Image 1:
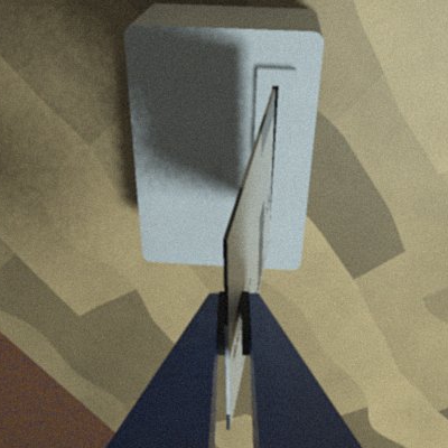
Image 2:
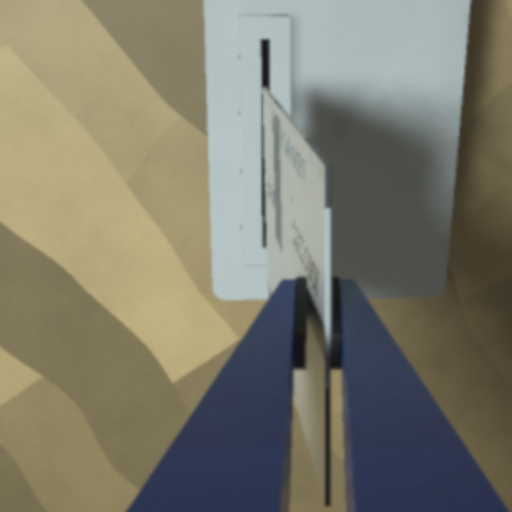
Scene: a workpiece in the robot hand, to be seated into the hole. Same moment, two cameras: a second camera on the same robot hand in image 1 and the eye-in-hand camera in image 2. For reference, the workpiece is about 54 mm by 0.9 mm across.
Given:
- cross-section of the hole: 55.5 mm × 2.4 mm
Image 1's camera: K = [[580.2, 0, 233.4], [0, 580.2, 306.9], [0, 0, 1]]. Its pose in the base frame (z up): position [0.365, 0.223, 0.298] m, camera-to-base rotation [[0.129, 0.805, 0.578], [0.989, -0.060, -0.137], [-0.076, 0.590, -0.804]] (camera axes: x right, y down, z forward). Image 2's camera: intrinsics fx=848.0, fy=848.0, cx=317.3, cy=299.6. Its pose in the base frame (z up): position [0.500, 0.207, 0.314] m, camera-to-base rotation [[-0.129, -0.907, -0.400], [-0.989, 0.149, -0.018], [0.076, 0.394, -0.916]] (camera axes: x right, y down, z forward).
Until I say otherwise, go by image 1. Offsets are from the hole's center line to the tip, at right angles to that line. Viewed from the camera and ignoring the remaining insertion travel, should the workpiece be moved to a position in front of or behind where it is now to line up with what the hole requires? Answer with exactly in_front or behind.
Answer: behind

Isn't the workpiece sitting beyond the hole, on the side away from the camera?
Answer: No

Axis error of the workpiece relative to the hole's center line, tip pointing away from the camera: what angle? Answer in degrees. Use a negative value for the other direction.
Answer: -2

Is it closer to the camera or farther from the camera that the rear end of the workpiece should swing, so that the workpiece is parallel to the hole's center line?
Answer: closer

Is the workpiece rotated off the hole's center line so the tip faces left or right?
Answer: right

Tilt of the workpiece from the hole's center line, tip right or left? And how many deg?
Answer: right, 5 degrees
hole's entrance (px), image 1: (270, 162)
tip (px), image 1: (270, 172)
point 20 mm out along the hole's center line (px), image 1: (269, 185)
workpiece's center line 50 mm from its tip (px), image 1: (249, 256)
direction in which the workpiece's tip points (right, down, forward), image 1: [0.16, -0.62, 0.77]
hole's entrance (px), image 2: (265, 148)
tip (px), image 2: (267, 203)
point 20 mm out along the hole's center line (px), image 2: (267, 167)
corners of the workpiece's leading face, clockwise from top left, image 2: (262, 93), (266, 93), (271, 303), (268, 303)
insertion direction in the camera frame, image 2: [-0.08, -0.39, 0.92]
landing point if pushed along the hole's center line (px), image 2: (265, 175)
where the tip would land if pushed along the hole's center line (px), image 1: (272, 143)
